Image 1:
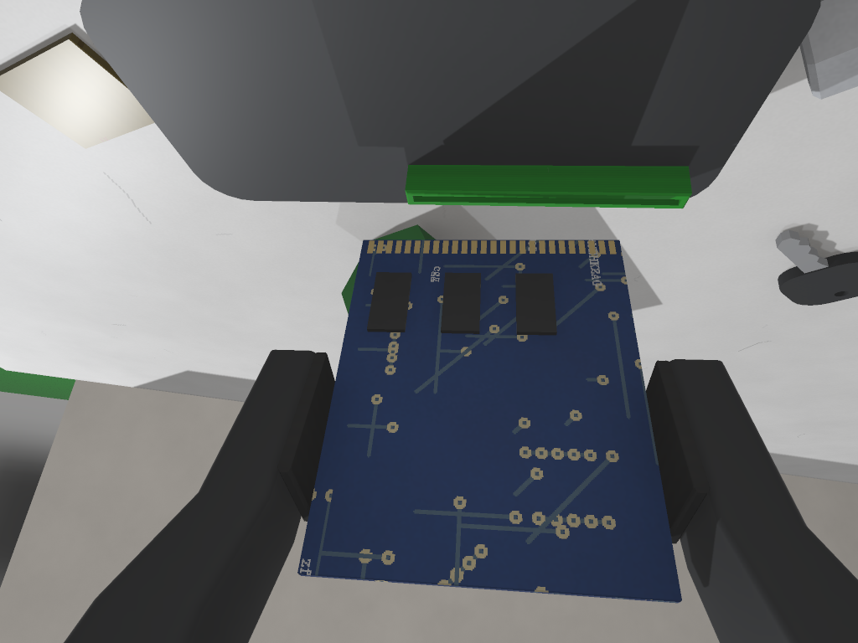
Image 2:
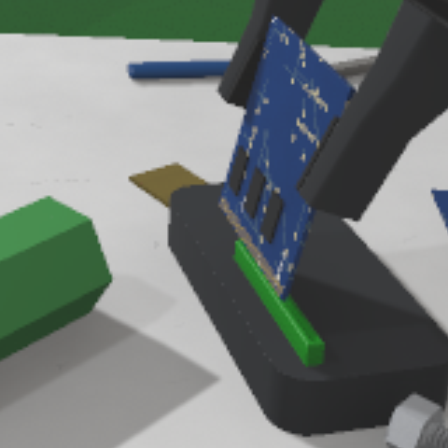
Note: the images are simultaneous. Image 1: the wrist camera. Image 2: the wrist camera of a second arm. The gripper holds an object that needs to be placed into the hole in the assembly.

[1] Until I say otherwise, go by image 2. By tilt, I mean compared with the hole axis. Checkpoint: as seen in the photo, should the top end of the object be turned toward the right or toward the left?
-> left
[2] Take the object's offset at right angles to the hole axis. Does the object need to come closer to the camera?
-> Yes.
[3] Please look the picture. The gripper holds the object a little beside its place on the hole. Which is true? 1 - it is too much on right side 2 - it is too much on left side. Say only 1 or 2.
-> 2
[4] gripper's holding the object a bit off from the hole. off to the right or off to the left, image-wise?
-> to the left
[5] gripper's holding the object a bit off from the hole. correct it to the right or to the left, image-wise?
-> to the right
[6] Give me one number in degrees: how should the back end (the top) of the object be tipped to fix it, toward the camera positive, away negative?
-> +3°
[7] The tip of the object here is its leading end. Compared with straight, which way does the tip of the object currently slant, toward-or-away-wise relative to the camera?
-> Toward the camera
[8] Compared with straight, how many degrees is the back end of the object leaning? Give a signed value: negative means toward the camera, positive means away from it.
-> +3°
